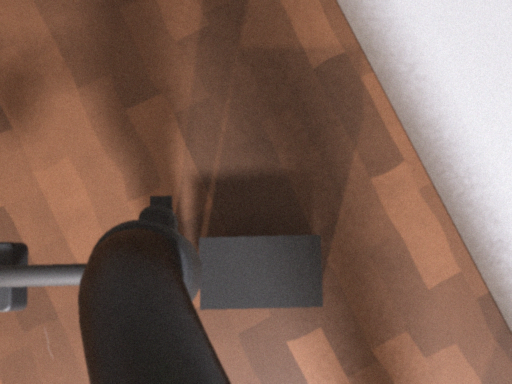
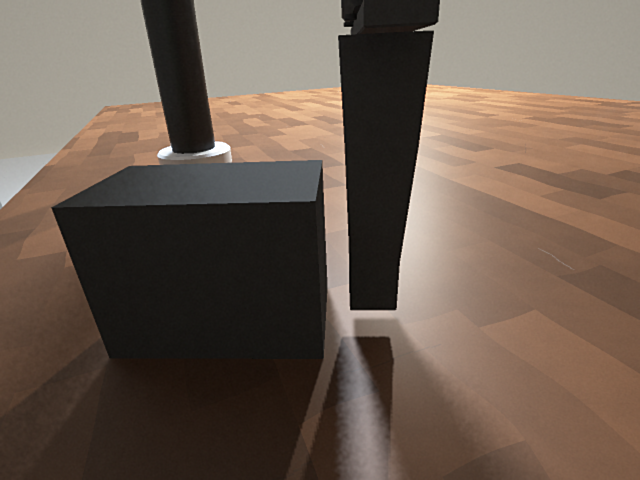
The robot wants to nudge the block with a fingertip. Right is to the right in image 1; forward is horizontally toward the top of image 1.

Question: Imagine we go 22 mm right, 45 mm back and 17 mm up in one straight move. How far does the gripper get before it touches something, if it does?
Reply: About 30 mm
